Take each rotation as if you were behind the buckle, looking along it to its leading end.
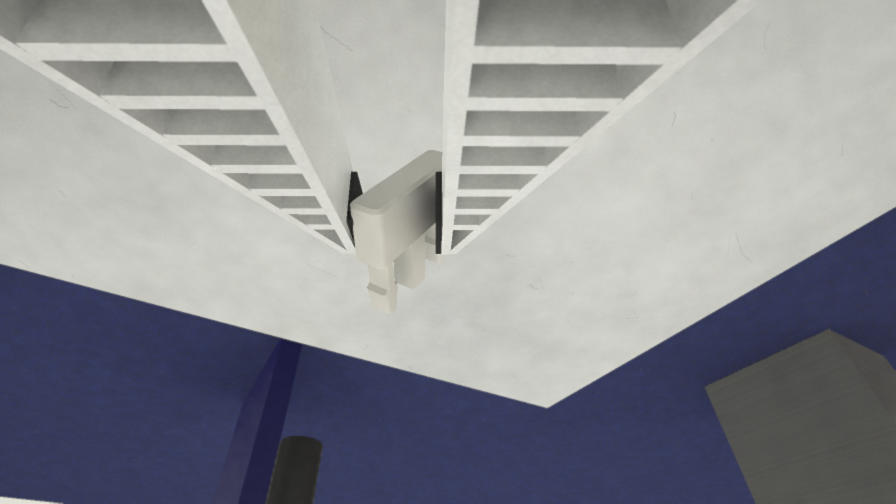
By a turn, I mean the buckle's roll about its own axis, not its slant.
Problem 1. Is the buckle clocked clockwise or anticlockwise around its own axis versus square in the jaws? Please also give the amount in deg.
Clockwise, 31°
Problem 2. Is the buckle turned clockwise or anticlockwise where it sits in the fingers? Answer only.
Clockwise
